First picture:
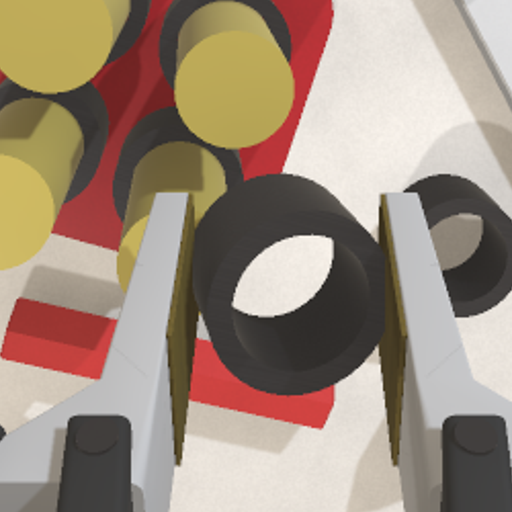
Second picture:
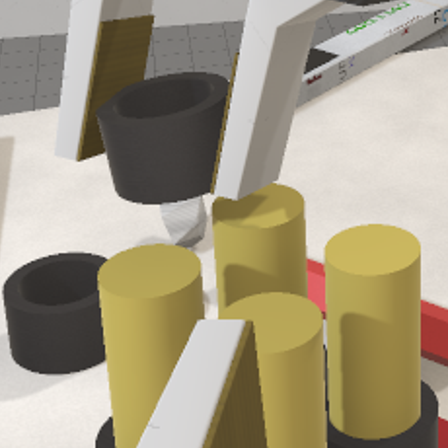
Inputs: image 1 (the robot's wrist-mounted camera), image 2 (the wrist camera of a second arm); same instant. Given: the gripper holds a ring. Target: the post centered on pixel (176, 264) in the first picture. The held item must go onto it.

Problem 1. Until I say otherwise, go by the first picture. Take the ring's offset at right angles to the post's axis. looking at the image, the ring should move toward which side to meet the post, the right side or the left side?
the left side
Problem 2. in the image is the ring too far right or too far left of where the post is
too far right
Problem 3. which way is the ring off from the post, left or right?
right
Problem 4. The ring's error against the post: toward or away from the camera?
Toward
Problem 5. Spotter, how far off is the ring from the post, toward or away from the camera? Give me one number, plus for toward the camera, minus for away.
+2.5 mm
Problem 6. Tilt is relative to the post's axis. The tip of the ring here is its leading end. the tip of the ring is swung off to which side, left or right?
left
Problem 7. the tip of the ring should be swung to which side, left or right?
right
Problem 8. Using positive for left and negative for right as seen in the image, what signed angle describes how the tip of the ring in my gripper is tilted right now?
9°
